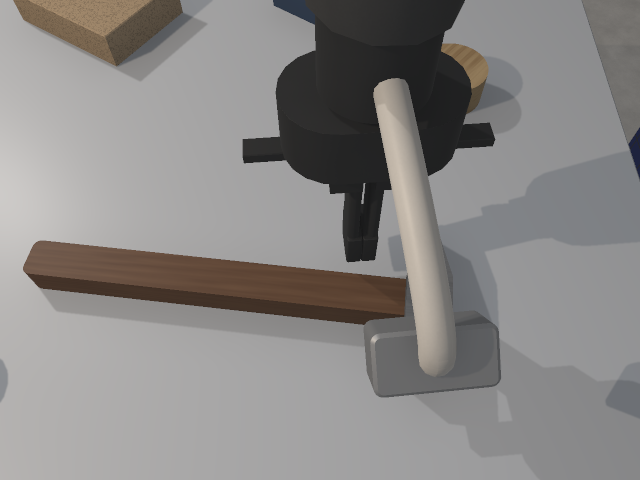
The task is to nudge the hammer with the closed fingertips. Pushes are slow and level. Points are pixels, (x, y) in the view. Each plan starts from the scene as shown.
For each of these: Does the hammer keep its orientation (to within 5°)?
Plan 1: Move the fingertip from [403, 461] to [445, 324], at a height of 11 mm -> No.
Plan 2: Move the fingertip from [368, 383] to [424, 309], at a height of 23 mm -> No.
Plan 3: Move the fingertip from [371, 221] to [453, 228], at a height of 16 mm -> No.
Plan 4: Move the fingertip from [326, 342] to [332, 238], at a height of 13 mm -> No.
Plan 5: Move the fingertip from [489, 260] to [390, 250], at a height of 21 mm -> No.
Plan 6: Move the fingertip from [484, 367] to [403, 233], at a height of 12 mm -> No.
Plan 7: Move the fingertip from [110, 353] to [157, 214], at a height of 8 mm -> No.
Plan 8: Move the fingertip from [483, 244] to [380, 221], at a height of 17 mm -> No.
